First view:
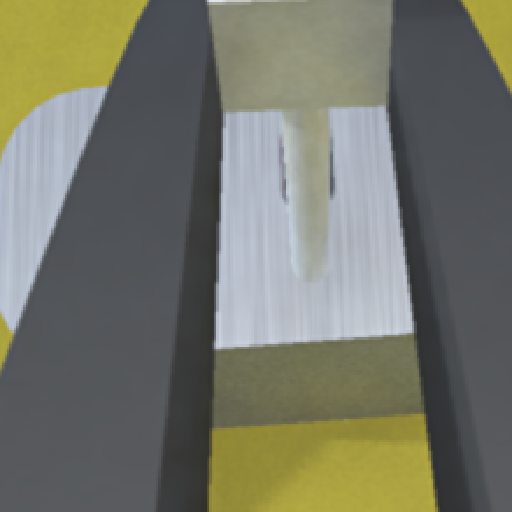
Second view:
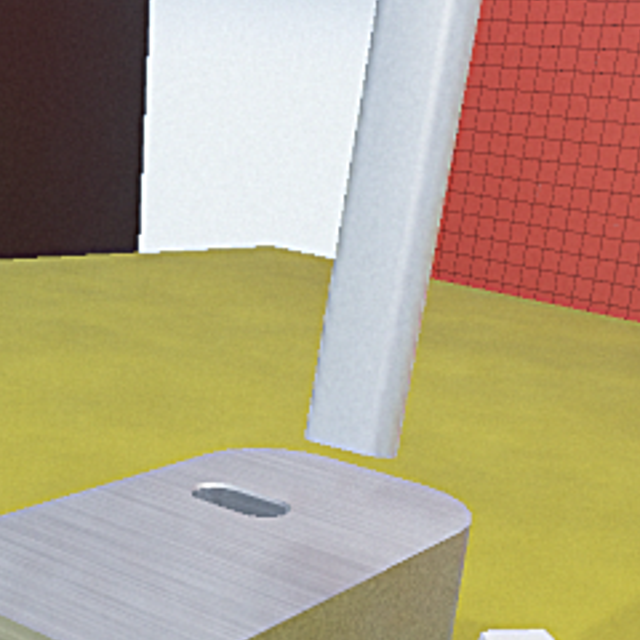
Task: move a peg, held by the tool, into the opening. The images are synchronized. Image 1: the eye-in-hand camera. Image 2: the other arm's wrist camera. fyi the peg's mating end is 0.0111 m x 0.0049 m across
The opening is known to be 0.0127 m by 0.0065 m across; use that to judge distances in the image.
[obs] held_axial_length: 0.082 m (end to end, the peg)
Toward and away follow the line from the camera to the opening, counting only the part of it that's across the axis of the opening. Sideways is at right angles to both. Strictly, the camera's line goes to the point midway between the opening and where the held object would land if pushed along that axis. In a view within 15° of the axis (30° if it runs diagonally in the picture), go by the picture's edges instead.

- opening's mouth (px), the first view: [307, 164]
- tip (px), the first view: [310, 239]
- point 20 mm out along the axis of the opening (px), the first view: [282, 107]
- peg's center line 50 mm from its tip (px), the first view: [303, 68]
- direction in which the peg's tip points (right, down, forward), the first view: [0.02, 0.46, 0.89]
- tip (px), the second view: [350, 446]
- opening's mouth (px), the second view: [239, 499]
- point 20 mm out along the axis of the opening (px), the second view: [253, 331]
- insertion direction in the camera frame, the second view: [-0.08, 0.92, 0.39]
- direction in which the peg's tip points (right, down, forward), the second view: [-0.15, 0.95, 0.27]
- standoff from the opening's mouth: 10 mm
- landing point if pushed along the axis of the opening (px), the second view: [340, 527]
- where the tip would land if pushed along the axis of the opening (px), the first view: [322, 262]
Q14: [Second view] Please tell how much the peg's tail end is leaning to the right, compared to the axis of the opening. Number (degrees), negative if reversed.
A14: 3
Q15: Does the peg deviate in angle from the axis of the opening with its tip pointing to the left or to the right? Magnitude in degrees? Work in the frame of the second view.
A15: left, 3°
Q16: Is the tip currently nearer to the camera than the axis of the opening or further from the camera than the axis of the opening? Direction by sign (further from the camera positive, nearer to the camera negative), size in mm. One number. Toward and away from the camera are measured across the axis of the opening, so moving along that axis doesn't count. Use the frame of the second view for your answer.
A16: -6
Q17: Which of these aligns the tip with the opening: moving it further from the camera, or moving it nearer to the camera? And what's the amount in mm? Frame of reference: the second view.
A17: further, 6 mm
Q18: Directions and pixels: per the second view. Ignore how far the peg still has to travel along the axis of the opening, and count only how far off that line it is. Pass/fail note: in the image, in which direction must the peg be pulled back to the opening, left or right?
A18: Left
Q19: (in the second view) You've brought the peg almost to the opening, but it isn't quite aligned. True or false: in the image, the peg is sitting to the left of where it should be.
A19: False
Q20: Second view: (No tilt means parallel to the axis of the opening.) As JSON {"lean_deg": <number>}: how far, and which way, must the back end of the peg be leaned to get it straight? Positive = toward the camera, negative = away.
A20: {"lean_deg": 7}
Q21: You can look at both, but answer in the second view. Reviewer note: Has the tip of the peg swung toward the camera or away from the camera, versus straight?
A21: The tip has swung 7° toward the camera.
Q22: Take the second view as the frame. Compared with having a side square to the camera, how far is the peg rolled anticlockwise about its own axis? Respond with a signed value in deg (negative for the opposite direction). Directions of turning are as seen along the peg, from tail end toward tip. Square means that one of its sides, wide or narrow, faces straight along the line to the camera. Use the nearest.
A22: -30
